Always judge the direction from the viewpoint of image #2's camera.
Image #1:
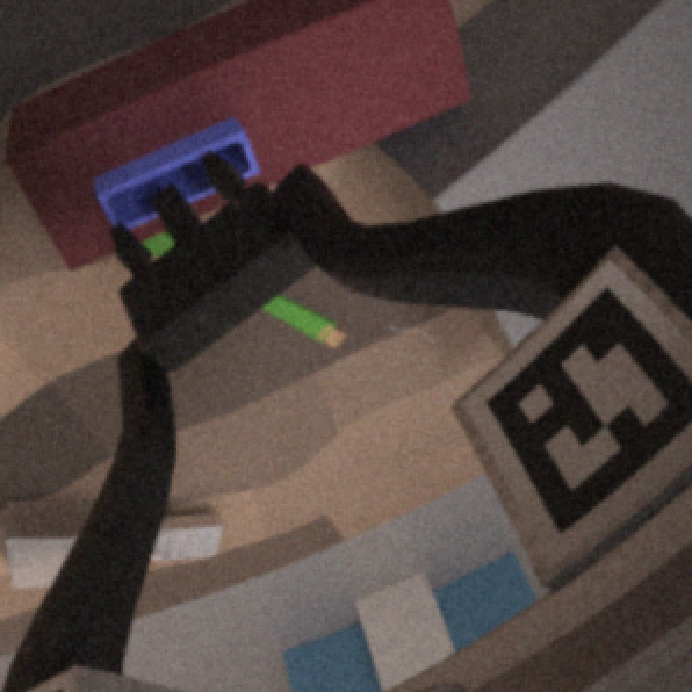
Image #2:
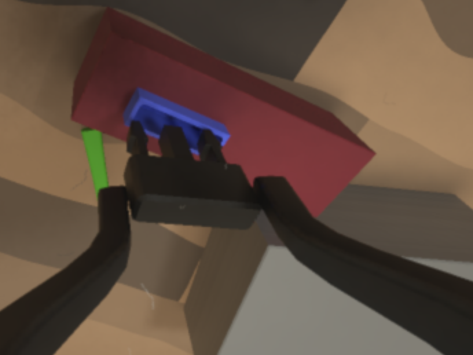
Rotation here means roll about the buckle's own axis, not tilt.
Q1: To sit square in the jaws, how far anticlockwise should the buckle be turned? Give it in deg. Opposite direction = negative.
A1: 15
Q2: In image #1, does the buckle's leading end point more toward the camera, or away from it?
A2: Away
